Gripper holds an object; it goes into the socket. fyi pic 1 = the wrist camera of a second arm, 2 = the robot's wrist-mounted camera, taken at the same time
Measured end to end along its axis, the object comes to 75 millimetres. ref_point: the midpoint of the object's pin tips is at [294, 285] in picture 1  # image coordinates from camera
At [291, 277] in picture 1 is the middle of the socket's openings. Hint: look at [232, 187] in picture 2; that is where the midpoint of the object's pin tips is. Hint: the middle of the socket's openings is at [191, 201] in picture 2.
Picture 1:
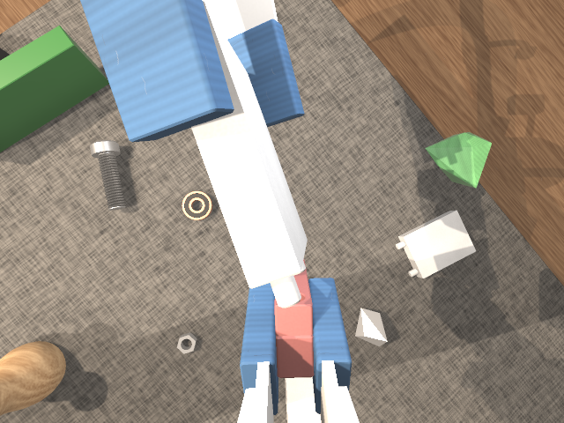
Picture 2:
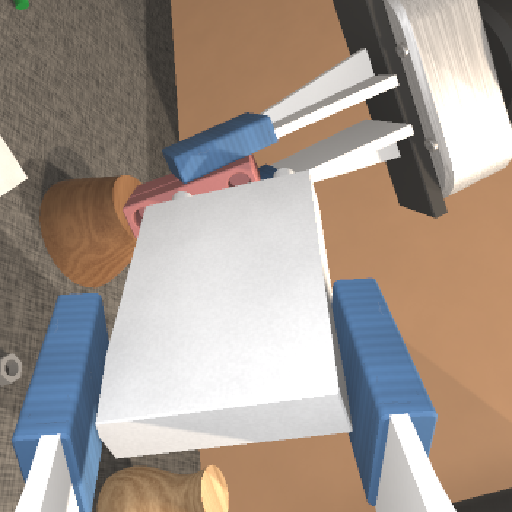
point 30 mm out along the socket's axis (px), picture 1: [289, 192]
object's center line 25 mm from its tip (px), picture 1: [267, 209]
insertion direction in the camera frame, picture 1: [0.04, 0.98, 0.17]
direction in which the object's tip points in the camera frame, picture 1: [0.34, 0.94, 0.02]
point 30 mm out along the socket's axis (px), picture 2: [180, 239]
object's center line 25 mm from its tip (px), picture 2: [229, 244]
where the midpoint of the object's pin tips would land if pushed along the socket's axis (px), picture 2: [232, 184]
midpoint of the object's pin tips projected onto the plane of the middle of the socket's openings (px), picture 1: [295, 294]
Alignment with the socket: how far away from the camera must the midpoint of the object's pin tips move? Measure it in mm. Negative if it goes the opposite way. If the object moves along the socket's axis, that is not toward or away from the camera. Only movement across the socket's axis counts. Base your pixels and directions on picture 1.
14
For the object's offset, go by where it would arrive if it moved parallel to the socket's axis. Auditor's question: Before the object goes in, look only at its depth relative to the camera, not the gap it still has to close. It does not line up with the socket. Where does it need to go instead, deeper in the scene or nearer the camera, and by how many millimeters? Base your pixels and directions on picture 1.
Deeper in the scene, 14 mm
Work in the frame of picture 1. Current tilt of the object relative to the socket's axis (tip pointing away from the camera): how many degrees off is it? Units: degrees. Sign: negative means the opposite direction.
-8
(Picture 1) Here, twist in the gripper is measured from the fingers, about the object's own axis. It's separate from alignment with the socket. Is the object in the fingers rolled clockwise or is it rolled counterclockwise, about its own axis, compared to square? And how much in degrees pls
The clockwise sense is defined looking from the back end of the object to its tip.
16 deg counterclockwise
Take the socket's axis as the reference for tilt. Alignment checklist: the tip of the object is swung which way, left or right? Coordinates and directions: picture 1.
right
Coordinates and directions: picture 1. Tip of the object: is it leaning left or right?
Right.
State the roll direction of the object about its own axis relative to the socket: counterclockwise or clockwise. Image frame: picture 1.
clockwise
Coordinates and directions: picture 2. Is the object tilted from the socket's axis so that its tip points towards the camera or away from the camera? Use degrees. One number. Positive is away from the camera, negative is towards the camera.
-19
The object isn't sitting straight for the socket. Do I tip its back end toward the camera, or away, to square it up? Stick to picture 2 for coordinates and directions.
Toward
